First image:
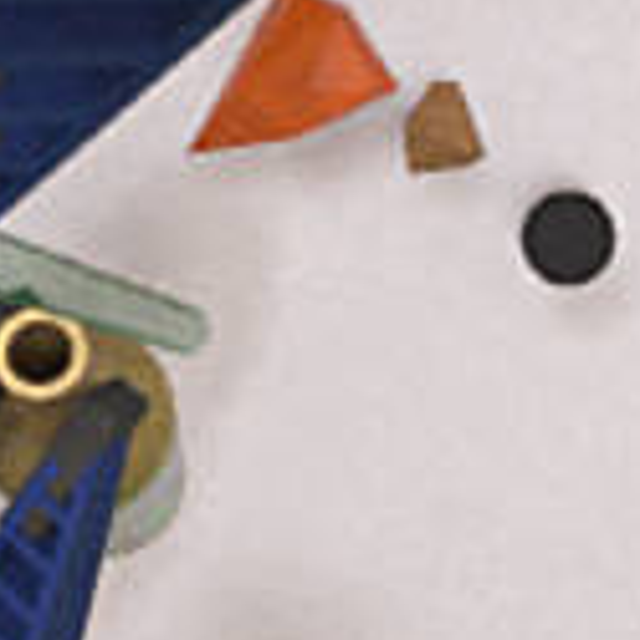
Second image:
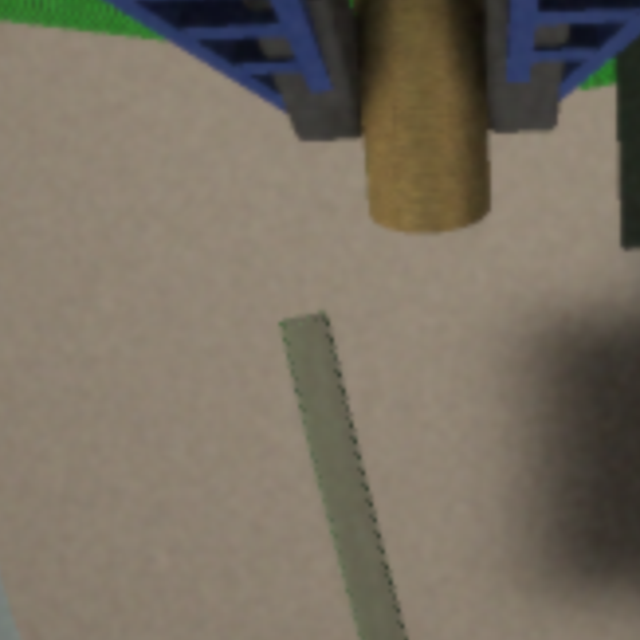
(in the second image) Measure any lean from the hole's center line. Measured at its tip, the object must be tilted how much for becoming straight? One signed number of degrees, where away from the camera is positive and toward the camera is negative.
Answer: -20°

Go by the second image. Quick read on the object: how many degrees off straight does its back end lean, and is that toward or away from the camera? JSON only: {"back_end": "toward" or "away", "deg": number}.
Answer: {"back_end": "toward", "deg": 20}

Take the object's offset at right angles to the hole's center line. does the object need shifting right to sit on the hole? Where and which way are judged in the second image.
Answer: yes

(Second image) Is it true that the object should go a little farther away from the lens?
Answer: No

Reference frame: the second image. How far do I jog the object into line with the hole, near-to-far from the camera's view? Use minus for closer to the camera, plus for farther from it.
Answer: -17.0 mm

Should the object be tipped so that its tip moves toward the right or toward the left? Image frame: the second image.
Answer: Its tip should move toward the right.

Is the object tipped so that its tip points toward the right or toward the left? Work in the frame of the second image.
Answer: Its tip points toward the left.
